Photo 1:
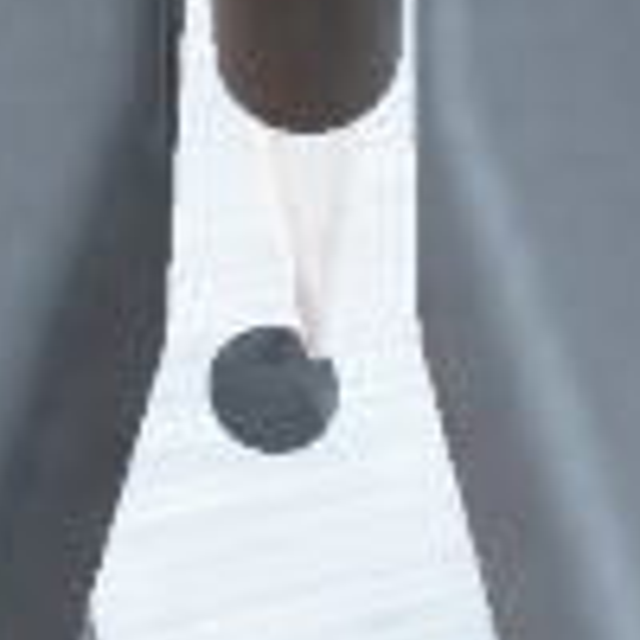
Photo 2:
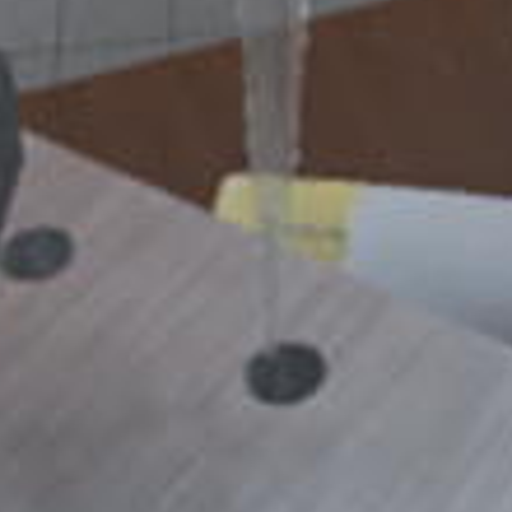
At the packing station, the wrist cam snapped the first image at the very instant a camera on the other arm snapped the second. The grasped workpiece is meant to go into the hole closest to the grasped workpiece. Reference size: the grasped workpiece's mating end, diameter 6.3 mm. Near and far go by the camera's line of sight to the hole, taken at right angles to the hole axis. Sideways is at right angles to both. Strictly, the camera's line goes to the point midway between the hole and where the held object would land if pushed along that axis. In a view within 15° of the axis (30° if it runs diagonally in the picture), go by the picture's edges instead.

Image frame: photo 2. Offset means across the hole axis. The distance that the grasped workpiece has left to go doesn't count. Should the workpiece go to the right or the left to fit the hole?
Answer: It should go to the right.

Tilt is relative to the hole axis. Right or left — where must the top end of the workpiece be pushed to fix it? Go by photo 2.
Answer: It must be pushed to the left.

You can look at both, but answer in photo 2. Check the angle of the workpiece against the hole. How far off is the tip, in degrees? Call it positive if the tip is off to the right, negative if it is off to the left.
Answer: -7°

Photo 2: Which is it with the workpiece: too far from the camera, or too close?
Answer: Too close to the camera, 1 mm.

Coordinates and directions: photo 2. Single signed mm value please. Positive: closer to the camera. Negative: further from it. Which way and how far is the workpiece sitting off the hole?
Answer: 1

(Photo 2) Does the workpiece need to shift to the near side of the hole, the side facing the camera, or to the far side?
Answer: far

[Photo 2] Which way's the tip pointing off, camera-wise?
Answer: Toward the camera.

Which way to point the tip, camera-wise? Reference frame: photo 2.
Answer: Away from the camera.
